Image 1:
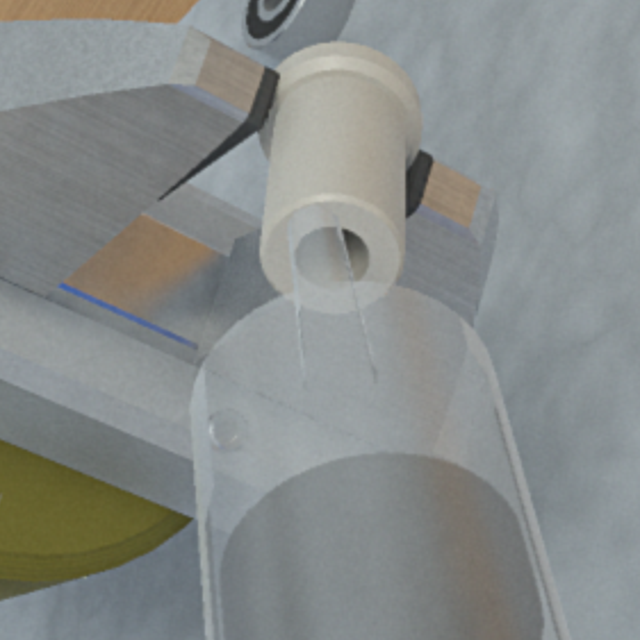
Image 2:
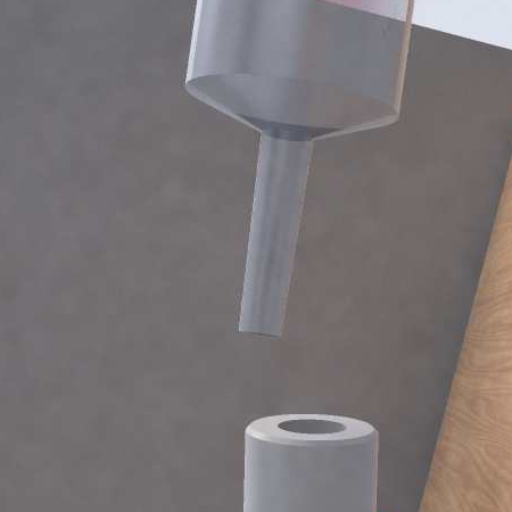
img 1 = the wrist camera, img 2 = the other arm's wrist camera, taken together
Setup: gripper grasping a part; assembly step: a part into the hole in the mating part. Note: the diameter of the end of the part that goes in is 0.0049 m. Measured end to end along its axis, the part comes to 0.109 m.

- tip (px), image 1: (314, 228)
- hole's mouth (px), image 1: (332, 258)
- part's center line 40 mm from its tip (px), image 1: (379, 602)
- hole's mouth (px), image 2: (312, 426)
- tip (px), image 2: (259, 333)
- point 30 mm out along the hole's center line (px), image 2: (321, 79)
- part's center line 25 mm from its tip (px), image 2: (296, 69)
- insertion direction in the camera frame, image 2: [-0.03, 1.00, 0.06]
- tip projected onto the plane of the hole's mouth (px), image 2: (257, 411)
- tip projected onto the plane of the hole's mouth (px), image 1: (317, 176)
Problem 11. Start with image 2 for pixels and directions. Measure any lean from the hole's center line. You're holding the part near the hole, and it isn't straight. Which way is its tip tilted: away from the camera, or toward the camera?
toward
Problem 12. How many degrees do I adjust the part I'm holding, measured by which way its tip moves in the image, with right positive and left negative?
6°
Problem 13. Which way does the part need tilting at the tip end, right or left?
Right
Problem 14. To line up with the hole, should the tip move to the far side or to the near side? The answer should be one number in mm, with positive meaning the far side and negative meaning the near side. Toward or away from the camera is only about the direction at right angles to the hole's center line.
-6
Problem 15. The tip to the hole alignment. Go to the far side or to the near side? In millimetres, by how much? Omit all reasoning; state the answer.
near side, 6 mm
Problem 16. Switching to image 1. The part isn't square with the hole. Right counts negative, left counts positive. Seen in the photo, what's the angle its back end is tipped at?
-8°
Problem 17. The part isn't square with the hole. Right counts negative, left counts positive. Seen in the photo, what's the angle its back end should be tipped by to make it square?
8°
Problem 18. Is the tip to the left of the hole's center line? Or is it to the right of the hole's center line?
left
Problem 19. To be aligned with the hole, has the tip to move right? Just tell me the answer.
yes
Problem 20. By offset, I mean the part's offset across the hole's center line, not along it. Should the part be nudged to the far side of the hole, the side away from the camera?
Yes
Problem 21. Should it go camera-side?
No.
